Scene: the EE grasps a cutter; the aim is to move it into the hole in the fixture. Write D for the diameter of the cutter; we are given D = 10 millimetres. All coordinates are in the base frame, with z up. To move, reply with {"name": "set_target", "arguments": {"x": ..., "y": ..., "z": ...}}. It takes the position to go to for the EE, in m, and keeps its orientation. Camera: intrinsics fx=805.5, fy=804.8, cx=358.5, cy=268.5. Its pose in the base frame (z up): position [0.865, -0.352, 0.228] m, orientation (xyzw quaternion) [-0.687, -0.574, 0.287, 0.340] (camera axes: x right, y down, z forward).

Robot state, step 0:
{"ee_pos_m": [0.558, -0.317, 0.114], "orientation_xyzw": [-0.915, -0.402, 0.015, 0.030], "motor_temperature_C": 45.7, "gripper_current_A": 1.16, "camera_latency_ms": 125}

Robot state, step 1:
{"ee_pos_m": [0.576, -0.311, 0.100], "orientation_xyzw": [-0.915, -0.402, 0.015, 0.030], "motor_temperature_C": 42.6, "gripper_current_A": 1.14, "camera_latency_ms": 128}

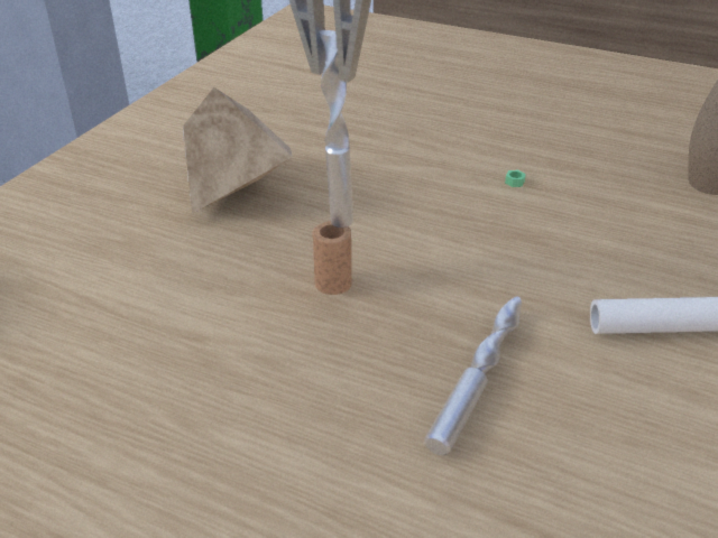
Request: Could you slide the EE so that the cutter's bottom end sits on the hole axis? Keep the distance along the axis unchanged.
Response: {"name": "set_target", "arguments": {"x": 0.582, "y": -0.316, "z": 0.100}}
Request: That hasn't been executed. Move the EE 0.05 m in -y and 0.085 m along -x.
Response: {"name": "set_target", "arguments": {"x": 0.491, "y": -0.361, "z": 0.100}}
